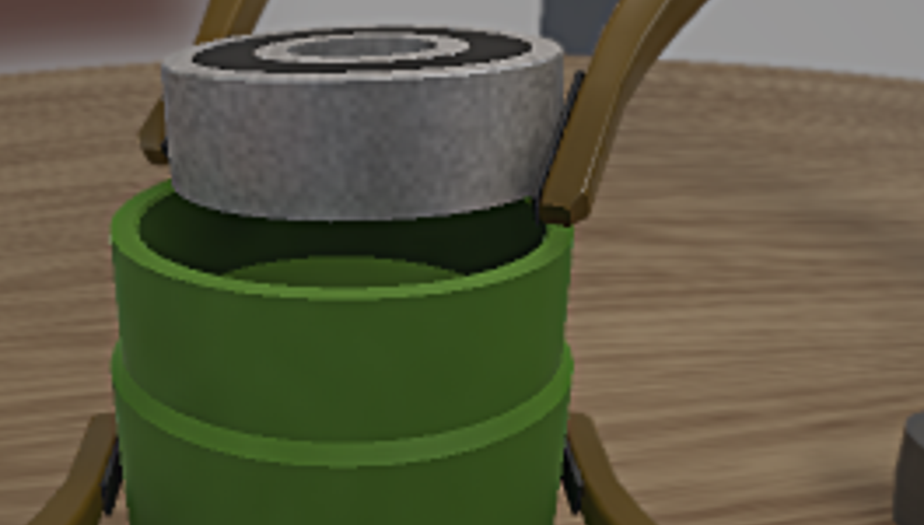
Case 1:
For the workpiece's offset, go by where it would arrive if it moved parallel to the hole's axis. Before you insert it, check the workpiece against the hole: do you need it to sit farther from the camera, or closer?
Closer

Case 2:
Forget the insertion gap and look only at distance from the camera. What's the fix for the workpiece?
Move it toward the camera.

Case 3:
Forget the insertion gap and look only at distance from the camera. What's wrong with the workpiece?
Too far from the camera.

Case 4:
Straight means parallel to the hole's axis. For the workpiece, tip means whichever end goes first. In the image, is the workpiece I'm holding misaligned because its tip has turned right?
Yes

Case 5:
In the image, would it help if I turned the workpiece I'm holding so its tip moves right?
No

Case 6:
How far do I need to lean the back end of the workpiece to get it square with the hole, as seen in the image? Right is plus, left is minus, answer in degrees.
3°

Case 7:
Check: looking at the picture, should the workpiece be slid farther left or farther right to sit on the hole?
Farther left

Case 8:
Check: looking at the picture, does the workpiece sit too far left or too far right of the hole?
Too far right

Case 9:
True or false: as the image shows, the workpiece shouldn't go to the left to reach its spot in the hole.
False
